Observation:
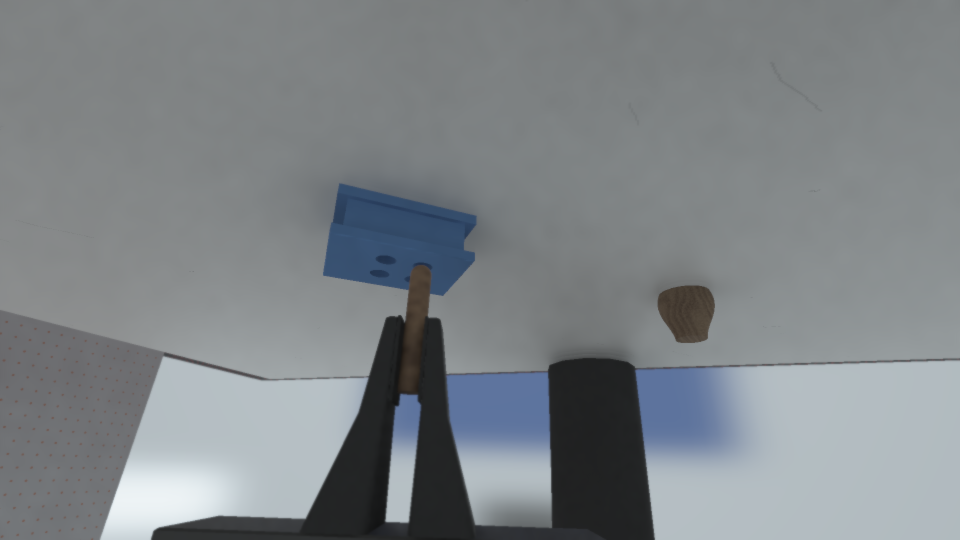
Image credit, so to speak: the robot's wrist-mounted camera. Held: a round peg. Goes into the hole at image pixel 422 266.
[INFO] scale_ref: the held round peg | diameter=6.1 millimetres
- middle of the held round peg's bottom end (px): (421, 266)
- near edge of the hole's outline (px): (422, 262)
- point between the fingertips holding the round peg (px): (415, 322)
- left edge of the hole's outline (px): (412, 265)
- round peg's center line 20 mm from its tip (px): (415, 332)
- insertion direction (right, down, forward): [0.03, -0.91, 0.42]
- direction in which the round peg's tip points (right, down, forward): [0.03, -0.90, 0.43]
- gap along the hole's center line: 10.7 mm
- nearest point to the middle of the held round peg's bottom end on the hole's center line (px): (419, 295)
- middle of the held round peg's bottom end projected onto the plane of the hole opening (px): (425, 234)

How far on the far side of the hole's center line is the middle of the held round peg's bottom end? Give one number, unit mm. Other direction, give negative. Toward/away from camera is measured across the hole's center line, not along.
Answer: -23.8

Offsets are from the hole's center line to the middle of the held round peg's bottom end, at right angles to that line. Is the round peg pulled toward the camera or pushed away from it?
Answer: pulled

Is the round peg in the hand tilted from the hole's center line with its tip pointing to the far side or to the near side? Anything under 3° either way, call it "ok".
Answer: ok
